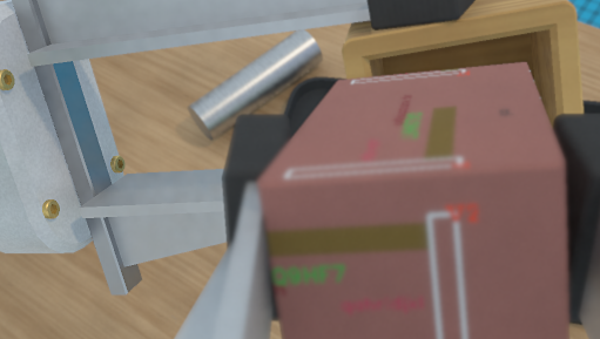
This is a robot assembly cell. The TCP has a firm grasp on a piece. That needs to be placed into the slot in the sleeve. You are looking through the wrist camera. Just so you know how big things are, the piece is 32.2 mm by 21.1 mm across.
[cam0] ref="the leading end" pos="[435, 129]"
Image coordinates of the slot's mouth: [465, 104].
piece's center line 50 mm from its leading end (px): [417, 236]
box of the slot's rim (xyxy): [368, 30, 560, 171]
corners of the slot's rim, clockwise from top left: [368, 61], [550, 30], [560, 146], [387, 171]
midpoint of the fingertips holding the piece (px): [416, 185]
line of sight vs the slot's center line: 17°
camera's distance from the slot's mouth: 15.8 cm
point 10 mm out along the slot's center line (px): [468, 119]
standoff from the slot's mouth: 16.7 mm
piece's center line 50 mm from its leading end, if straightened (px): [444, 260]
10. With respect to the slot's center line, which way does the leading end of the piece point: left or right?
right
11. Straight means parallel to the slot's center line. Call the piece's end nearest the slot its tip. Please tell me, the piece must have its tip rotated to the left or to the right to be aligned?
To the left.
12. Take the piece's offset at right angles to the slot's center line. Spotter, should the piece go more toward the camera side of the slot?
No
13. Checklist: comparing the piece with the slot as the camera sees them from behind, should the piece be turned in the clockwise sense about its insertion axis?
No
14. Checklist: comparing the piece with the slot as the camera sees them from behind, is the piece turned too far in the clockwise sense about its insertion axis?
Yes
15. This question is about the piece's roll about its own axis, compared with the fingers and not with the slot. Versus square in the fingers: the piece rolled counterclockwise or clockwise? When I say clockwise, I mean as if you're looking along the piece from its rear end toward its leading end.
counterclockwise
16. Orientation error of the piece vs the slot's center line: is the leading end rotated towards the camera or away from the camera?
away
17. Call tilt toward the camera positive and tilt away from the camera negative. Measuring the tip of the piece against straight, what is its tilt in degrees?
-4°
